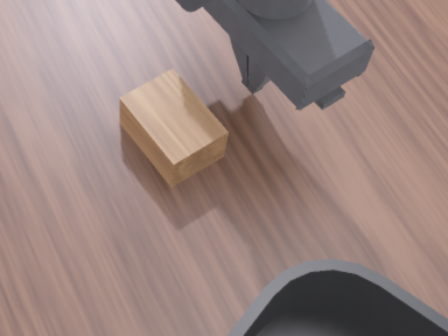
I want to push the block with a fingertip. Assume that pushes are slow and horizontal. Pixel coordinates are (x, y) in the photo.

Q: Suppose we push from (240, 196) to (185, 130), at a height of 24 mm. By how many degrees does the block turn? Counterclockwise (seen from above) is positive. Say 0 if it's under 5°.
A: 0
